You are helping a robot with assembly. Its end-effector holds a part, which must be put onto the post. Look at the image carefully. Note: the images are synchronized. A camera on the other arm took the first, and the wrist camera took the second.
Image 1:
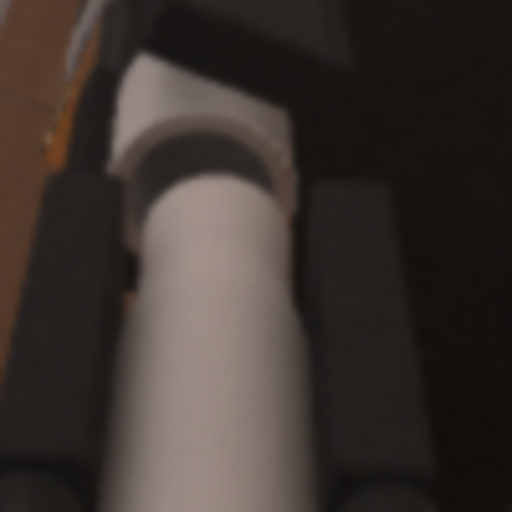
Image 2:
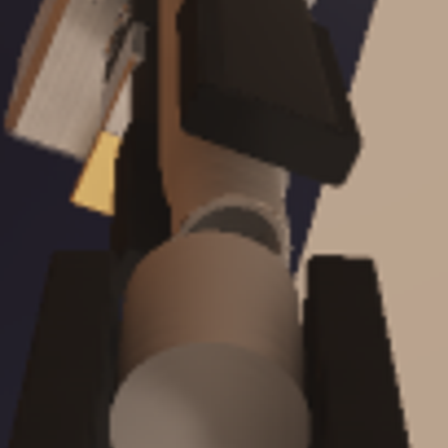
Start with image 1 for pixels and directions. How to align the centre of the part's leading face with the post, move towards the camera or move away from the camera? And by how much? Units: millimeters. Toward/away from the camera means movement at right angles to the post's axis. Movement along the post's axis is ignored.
Towards, 2.7 mm
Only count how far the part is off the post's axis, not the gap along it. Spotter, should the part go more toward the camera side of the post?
Yes
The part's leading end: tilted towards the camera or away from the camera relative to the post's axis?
Towards
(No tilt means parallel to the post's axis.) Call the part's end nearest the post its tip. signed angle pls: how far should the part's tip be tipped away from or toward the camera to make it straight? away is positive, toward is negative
+3°
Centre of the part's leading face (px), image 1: (201, 197)
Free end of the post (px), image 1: (216, 238)
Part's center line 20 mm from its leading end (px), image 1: (202, 115)
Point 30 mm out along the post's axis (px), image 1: (220, 99)
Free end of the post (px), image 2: (232, 250)
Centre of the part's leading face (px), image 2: (212, 307)
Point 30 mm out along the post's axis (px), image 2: (245, 398)
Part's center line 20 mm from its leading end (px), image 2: (210, 415)
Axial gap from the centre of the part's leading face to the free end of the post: 11.8 mm
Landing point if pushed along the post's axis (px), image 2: (208, 255)
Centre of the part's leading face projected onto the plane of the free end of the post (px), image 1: (198, 257)
